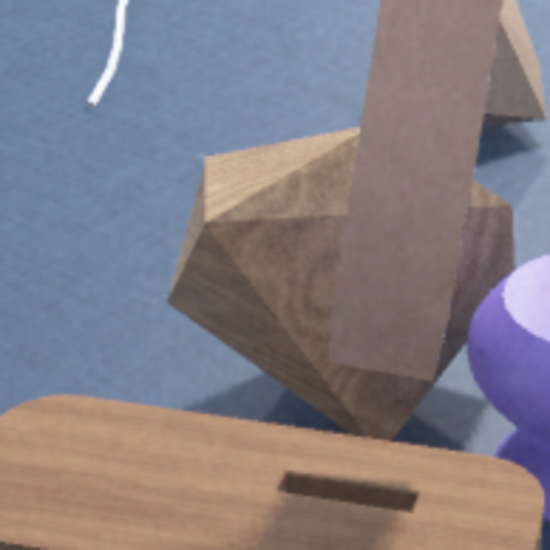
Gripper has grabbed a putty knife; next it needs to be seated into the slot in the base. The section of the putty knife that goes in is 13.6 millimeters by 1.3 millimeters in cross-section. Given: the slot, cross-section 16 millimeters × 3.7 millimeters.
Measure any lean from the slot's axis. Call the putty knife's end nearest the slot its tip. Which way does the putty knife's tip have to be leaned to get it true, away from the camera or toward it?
Away

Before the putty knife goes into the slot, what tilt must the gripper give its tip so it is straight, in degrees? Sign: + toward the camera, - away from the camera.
-19°

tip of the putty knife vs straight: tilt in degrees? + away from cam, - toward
-19°

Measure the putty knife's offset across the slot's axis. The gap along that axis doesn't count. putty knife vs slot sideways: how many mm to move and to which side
3.6 mm, left

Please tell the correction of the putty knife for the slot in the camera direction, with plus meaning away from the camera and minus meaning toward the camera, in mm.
-8.7 mm

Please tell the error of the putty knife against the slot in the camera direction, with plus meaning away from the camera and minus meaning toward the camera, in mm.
+8.7 mm

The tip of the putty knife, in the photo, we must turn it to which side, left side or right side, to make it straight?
right

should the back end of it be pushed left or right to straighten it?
left
